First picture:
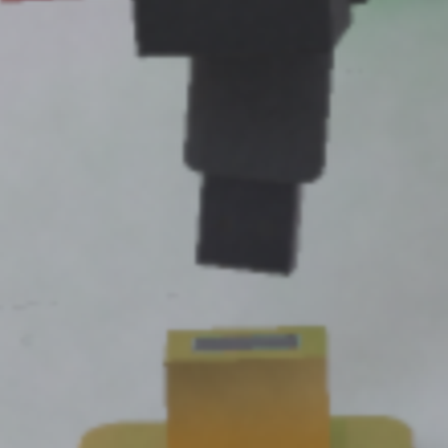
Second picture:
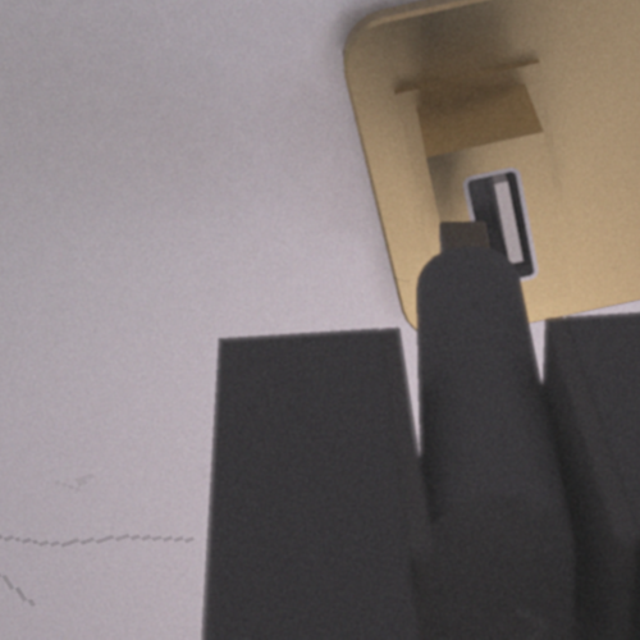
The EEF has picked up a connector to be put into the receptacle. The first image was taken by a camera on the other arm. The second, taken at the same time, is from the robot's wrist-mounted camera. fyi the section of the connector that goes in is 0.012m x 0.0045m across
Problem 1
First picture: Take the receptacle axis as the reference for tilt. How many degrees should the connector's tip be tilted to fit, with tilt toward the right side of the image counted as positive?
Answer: 6°
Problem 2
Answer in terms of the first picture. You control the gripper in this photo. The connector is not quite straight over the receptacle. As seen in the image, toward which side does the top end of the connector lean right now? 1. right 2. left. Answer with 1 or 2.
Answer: 1
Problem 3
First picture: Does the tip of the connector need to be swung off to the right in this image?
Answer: Yes.
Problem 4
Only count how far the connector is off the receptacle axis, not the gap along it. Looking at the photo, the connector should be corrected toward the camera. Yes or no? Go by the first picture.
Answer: Yes
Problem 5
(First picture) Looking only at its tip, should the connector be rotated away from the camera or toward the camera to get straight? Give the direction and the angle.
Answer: Away from the camera, 2°
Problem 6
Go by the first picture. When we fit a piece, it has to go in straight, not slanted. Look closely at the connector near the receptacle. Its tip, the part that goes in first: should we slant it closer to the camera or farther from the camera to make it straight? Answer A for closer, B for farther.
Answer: B
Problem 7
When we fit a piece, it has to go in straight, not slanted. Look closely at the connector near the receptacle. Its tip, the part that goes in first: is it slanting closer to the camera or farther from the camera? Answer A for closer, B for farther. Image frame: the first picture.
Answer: A
